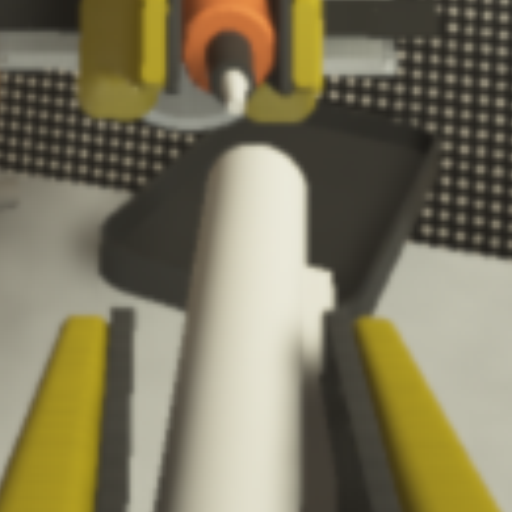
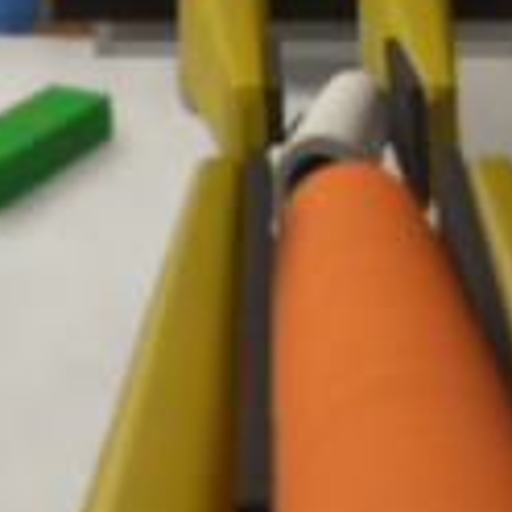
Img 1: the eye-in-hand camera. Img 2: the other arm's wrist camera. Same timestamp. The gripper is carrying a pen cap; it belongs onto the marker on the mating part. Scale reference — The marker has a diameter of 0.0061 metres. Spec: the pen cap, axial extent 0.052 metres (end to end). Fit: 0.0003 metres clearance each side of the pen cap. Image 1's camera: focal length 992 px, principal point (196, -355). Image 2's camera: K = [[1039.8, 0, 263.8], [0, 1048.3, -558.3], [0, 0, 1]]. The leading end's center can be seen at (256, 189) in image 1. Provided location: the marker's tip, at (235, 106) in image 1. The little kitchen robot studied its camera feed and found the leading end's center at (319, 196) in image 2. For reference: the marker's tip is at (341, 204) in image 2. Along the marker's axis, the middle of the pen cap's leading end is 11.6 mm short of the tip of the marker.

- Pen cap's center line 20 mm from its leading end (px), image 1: (241, 350)
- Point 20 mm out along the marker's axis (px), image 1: (250, 218)
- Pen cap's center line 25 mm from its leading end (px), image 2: (340, 148)
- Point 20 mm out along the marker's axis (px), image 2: (328, 144)
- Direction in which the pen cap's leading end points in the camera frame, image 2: [-0.15, -0.42, -0.89]
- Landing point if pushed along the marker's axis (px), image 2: (326, 238)
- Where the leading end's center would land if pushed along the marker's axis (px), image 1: (247, 127)

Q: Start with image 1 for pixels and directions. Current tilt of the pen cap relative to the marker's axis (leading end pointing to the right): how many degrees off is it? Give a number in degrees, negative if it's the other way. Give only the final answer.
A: 9

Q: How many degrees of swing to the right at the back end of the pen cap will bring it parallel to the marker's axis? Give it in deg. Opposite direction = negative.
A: 9

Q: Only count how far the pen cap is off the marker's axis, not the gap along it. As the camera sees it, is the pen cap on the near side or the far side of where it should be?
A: the far side

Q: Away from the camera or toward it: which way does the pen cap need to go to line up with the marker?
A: toward

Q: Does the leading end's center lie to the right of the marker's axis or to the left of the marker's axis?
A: Right

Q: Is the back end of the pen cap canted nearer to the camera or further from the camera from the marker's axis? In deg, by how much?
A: Further, 2°
